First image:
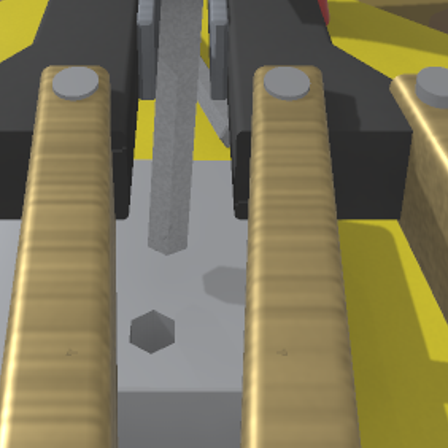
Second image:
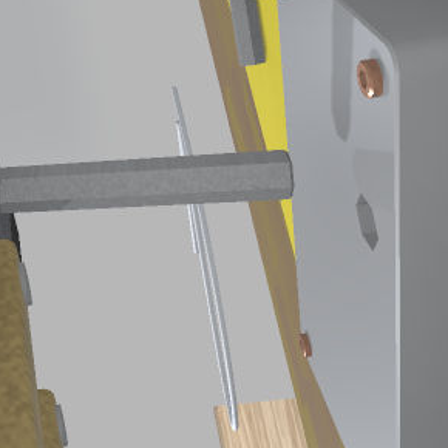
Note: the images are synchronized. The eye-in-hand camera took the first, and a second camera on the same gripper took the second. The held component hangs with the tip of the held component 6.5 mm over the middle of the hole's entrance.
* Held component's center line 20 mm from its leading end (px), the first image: (174, 130)
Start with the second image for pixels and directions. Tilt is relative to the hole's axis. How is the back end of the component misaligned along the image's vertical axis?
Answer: Tilted up
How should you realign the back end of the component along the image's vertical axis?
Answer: Tilt it down
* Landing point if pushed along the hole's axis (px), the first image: (167, 273)
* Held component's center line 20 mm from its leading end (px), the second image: (147, 182)
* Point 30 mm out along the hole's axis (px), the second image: (134, 253)
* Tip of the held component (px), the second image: (290, 174)
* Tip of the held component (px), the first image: (167, 242)
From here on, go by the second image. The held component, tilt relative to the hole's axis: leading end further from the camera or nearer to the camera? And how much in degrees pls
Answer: 2° nearer
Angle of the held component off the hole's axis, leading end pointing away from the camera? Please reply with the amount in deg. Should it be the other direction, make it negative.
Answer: -2
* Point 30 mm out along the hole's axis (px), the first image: (149, 165)
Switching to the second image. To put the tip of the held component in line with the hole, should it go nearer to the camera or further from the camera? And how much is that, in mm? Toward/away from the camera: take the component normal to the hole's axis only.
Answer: 7.7 mm nearer
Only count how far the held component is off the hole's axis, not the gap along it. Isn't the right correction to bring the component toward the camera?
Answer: Yes
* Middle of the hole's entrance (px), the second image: (366, 221)
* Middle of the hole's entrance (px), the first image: (152, 331)
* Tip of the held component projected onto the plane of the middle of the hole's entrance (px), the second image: (337, 167)
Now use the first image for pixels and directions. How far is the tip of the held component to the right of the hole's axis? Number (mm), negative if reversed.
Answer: 2.5
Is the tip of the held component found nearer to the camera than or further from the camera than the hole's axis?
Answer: Further
